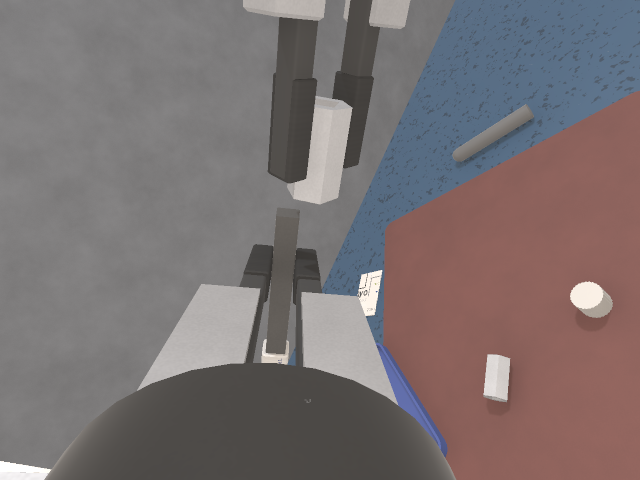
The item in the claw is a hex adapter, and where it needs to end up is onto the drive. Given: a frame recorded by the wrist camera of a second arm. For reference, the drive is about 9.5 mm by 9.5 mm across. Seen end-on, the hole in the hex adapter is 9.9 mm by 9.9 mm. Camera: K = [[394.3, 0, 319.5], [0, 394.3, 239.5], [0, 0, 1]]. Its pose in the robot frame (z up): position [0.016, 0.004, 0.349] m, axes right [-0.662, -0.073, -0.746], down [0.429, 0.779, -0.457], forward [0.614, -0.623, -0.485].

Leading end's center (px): (312, 193)
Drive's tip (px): (288, 212)
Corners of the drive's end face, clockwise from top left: (277, 207), (299, 209), (299, 218), (275, 216)
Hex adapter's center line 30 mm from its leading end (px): (321, 118)
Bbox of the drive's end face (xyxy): [275, 207, 299, 218]
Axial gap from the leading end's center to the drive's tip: 9 mm
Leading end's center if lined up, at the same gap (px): (290, 191)
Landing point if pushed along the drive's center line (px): (309, 214)
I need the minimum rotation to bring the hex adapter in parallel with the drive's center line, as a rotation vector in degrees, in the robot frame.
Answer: [3, 0, 5]
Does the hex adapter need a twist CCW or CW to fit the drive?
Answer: It needs a 14.3° twist CCW.
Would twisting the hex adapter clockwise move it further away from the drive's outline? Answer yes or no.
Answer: Yes
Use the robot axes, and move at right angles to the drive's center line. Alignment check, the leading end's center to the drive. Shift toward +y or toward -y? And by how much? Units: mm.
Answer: +y, 1 mm
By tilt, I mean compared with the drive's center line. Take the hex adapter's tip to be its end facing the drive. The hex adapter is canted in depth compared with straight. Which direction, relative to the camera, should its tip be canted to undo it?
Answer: Toward the camera
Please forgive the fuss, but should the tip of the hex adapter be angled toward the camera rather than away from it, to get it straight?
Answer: Yes
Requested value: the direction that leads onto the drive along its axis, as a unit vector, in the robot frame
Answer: [0.73, 0.44, -0.53]
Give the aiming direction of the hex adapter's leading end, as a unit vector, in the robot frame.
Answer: [0.76, 0.35, -0.55]
